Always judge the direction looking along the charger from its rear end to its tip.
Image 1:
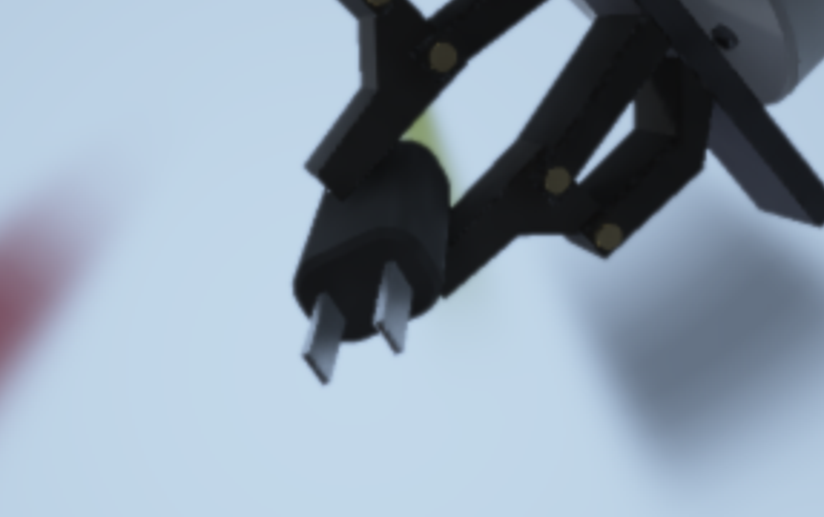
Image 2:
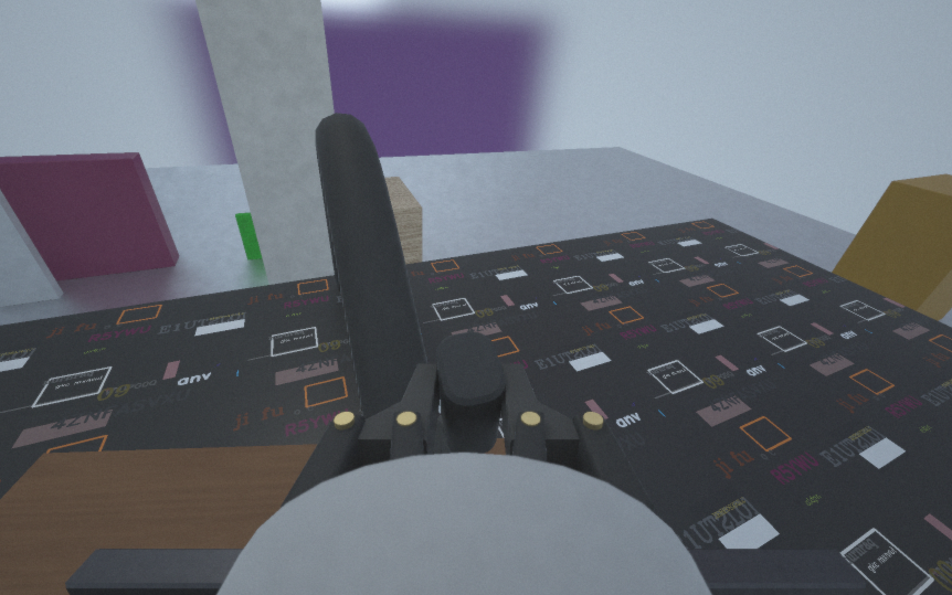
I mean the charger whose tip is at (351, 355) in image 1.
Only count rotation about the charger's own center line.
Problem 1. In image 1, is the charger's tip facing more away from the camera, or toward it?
Toward

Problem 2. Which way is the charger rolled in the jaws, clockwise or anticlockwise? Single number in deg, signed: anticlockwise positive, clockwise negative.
14.2
